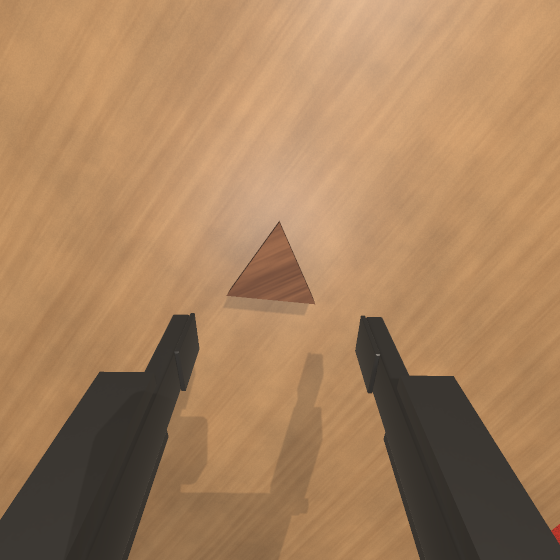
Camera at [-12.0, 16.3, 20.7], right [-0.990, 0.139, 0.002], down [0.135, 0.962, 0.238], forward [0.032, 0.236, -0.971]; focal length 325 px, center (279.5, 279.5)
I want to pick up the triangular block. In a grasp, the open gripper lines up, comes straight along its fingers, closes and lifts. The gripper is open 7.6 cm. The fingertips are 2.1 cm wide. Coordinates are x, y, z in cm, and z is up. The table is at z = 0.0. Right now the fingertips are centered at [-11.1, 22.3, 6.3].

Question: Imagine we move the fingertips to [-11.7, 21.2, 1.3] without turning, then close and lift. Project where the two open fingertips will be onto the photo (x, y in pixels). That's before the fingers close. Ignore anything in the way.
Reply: [223, 280] and [346, 282]

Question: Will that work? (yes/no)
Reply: yes

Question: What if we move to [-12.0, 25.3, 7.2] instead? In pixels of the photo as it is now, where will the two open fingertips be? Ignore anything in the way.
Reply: [224, 394] and [387, 396]

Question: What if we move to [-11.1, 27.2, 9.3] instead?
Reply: [202, 465] and [383, 467]
